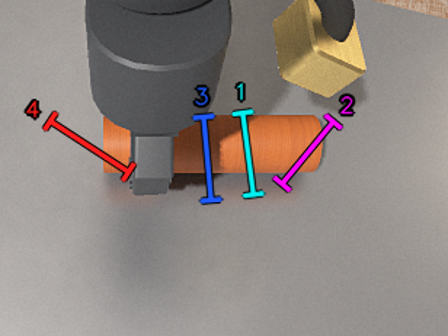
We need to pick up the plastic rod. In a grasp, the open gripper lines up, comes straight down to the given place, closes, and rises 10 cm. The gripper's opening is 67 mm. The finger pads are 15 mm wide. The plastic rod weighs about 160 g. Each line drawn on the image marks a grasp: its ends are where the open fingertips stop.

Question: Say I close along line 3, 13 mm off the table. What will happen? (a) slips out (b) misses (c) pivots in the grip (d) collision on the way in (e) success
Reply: e
